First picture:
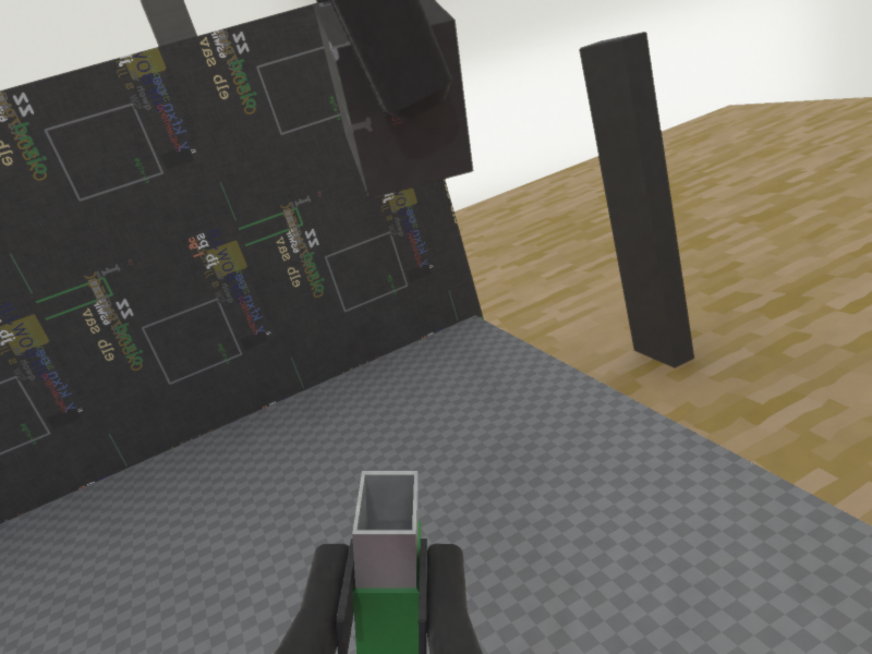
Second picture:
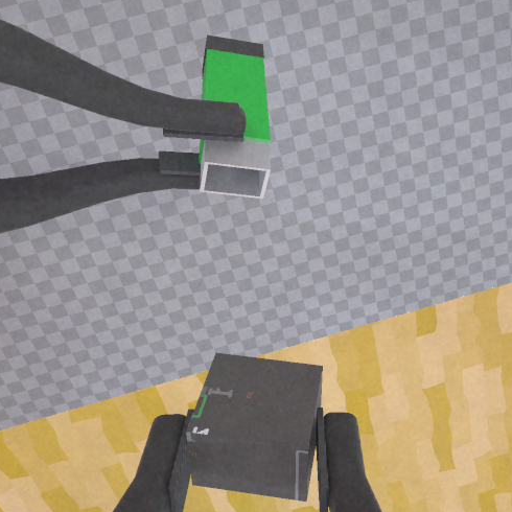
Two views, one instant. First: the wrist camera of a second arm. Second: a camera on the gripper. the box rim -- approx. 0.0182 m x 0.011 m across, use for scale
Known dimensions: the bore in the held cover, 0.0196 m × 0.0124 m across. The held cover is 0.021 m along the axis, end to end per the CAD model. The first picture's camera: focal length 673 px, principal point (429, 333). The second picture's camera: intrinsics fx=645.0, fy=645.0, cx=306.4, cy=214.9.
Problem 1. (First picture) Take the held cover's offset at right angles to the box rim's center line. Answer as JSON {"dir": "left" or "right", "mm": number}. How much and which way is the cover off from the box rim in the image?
{"dir": "right", "mm": 5}
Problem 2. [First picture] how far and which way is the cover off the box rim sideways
5 mm right
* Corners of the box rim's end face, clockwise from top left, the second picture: (204, 161), (270, 169), (263, 198), (199, 191)
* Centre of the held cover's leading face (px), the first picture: (405, 154)
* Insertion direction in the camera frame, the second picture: [-0.09, -0.69, 0.71]
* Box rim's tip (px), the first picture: (387, 500)
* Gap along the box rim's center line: 62 mm
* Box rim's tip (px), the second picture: (234, 180)
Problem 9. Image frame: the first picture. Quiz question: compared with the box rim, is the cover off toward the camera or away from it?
Away from it
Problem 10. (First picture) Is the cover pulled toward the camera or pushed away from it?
pushed
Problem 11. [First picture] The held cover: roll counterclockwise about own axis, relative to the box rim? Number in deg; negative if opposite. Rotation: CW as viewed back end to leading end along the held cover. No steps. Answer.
12.6
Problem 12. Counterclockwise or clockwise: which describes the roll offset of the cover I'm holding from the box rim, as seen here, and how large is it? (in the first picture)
Counterclockwise, 12.6°.
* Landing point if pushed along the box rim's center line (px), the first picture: (410, 476)
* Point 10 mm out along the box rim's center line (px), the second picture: (235, 205)
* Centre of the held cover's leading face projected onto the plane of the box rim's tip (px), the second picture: (258, 194)
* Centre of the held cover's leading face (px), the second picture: (269, 384)
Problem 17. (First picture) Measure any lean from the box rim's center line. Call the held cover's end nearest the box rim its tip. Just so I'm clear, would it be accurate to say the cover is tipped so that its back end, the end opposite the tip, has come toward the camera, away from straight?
Yes
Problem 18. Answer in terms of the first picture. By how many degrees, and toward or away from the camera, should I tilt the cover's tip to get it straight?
15.8 degrees, toward the camera.
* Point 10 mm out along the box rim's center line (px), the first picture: (385, 455)
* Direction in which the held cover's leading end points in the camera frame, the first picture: [0.15, 0.75, 0.65]
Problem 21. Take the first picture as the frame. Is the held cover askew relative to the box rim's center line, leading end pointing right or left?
Right
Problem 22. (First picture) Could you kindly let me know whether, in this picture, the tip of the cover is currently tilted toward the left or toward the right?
The tip is tilted toward the right.
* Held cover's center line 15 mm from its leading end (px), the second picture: (254, 440)
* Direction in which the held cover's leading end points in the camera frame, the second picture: [0.15, -0.52, 0.84]
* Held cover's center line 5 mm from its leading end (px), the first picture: (399, 124)
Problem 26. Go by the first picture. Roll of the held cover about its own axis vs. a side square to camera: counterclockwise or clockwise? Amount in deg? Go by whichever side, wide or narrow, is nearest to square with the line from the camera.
7.4 deg counterclockwise
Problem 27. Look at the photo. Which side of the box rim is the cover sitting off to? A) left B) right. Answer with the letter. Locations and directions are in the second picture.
B
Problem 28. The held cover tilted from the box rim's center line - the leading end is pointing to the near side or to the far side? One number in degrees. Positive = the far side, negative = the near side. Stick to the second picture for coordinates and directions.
12.1
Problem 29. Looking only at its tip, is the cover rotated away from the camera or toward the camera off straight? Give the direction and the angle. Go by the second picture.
Away from the camera, 12.1°
